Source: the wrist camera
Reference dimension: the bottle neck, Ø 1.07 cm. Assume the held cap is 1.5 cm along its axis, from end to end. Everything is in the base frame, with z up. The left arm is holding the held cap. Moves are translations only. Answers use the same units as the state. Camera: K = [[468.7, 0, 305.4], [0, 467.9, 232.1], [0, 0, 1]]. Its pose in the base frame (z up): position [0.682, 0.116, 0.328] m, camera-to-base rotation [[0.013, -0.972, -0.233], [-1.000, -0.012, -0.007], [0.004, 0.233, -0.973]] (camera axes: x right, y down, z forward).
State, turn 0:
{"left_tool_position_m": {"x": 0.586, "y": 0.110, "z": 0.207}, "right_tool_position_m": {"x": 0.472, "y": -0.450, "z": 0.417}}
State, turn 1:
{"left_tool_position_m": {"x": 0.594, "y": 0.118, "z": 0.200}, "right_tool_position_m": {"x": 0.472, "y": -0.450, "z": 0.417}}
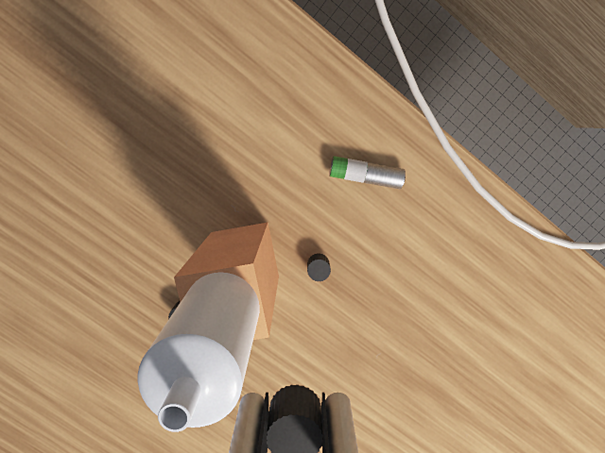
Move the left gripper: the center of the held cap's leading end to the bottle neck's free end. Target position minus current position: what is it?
{"x": -0.006, "y": 0.040, "z": -0.002}
